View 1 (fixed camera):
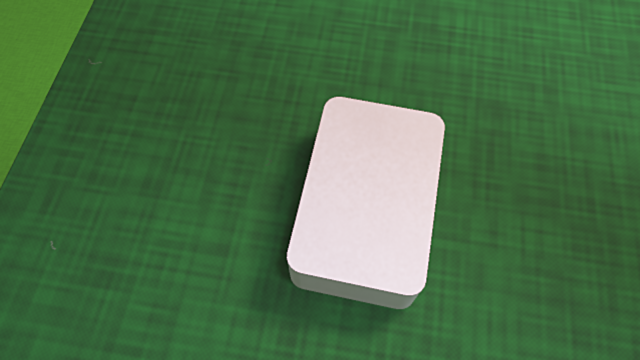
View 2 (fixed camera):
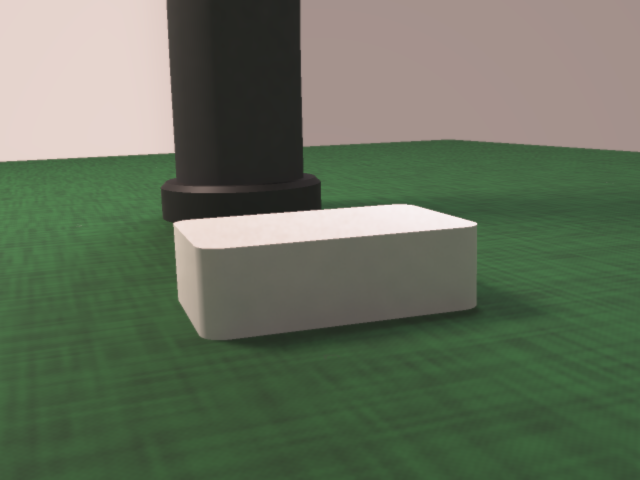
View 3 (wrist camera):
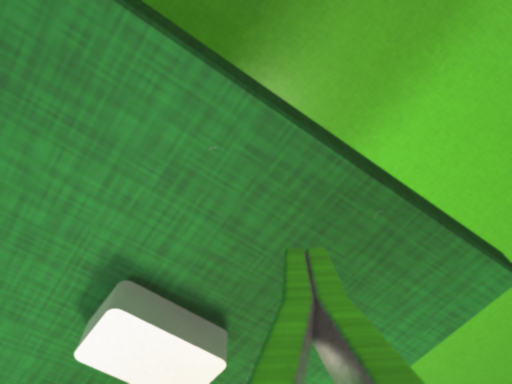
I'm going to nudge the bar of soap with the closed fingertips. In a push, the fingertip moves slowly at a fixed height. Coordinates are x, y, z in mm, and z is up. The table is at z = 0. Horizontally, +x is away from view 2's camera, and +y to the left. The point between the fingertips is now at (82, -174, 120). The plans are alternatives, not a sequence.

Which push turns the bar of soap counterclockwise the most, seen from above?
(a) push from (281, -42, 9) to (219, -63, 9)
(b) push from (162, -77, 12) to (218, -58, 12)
(a)

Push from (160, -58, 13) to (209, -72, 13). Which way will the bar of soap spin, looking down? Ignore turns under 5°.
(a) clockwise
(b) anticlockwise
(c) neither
a

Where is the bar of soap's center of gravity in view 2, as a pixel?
(320, 262)
